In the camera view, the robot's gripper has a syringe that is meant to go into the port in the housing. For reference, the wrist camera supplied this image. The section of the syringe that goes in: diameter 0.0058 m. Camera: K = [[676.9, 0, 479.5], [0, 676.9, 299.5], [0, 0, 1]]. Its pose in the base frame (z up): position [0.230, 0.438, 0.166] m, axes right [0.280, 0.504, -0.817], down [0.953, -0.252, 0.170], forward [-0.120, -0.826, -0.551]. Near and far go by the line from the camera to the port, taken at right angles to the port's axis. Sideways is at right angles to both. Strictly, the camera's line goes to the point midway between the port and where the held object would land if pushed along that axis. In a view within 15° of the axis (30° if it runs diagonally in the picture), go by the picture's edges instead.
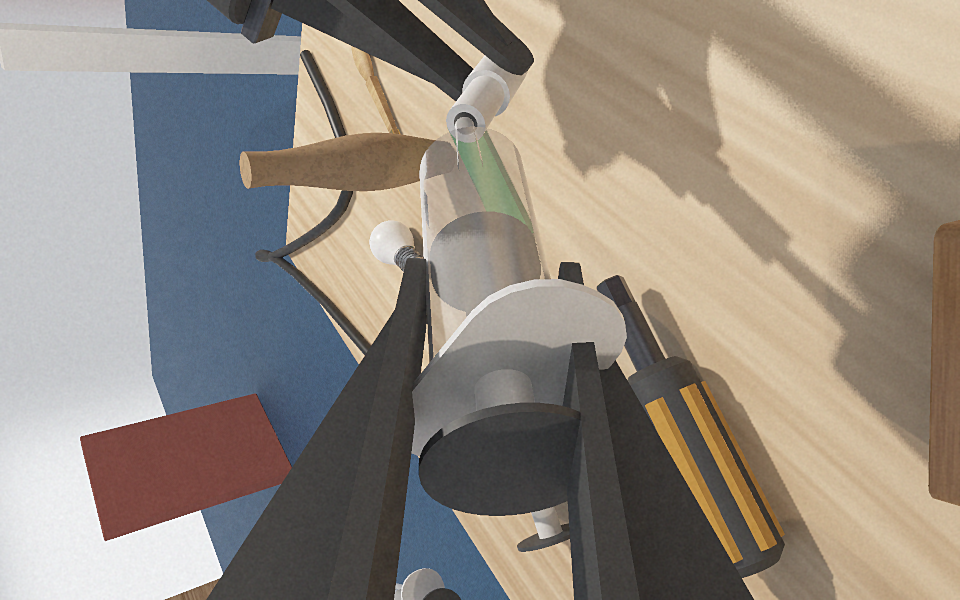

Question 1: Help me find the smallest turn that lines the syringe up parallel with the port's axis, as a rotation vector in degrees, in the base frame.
[12, -19, -2]

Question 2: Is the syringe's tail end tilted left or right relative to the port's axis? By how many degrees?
right, 21°

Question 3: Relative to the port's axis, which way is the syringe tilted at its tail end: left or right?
right

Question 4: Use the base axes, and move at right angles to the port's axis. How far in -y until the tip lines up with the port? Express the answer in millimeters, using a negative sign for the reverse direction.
0

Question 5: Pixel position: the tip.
(464, 125)

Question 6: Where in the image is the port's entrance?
(465, 123)

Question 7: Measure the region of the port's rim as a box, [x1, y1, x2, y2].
[454, 112, 477, 135]

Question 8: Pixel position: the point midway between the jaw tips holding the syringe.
(492, 276)

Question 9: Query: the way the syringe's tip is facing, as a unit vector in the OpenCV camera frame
[-0.09, -0.70, 0.71]

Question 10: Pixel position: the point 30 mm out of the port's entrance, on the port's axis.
(424, 182)

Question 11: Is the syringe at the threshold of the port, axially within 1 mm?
yes

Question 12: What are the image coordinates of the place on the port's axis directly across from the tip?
(464, 125)

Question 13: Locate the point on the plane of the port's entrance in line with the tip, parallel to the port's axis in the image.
(465, 123)

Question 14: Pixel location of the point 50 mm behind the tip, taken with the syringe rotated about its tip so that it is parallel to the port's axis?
(388, 235)
